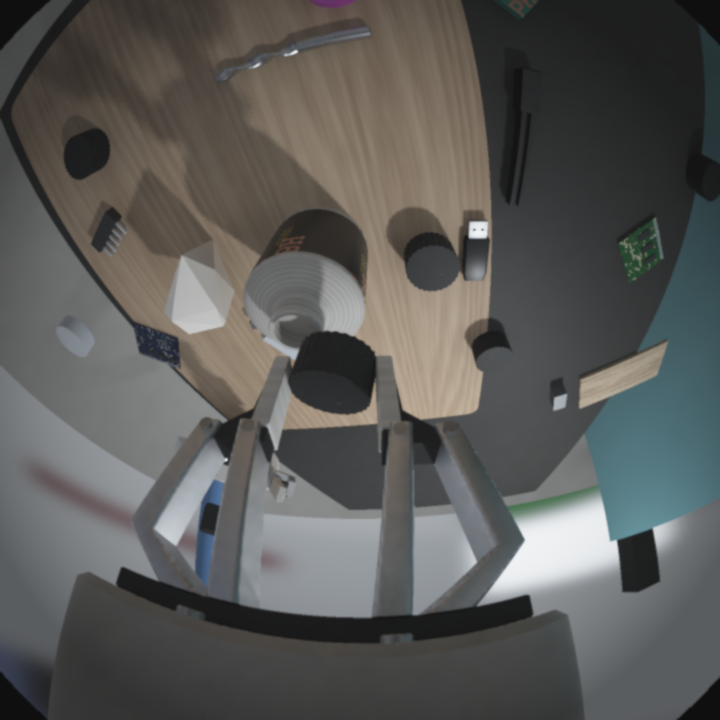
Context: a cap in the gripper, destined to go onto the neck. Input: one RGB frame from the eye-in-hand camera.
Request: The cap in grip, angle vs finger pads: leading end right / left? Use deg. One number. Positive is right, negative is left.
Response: 10
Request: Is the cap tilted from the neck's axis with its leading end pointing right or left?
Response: Right
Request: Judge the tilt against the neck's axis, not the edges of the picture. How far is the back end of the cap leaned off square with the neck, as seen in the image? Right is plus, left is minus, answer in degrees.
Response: -6°
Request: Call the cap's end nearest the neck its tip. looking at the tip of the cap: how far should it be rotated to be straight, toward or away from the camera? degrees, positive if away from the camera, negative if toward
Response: +6°
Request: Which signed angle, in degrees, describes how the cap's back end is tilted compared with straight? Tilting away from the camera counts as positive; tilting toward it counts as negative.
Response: +6°
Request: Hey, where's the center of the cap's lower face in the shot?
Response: [338, 357]
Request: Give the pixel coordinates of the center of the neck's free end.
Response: [295, 332]
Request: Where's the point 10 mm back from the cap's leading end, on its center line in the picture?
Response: [333, 376]
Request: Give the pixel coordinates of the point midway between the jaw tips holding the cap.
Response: [333, 369]
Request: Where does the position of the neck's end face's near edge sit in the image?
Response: [297, 313]
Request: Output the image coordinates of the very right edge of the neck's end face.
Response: [321, 338]
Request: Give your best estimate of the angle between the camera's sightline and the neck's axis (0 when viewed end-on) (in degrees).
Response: 47°
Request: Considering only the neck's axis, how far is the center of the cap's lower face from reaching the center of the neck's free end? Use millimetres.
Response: 13.2 mm
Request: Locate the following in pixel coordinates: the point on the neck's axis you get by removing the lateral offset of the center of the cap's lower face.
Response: [289, 354]
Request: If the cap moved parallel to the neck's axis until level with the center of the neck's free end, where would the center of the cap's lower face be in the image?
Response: [341, 335]
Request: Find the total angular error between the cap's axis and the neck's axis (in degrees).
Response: 9°
